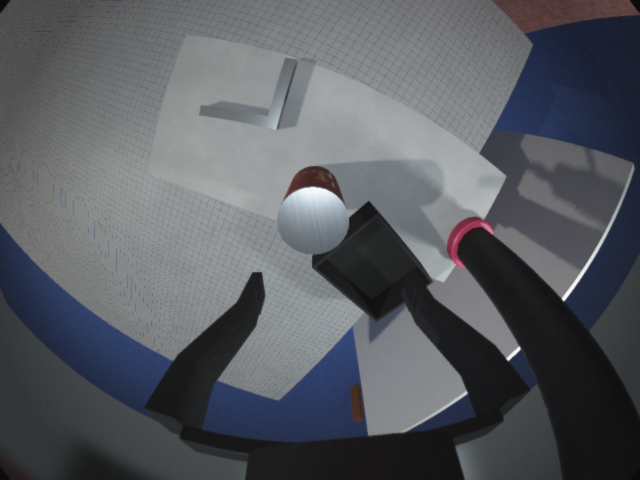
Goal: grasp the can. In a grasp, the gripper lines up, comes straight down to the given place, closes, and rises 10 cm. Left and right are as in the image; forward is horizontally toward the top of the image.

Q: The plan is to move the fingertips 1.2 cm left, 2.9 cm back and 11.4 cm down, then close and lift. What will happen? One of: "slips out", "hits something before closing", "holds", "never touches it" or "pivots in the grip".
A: slips out

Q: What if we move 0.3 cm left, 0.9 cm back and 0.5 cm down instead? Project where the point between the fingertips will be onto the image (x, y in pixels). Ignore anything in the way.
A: [329, 290]

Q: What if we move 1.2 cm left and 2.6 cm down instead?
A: [315, 261]
